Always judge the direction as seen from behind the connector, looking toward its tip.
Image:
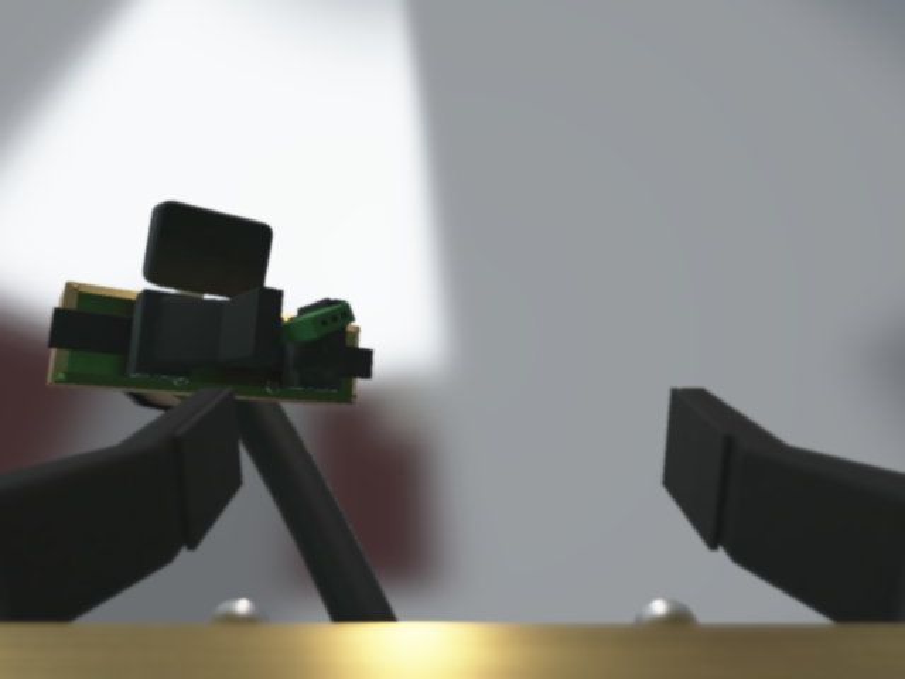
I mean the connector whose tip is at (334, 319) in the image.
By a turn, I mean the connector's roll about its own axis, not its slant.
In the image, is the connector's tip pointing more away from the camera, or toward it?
toward

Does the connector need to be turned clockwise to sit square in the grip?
no
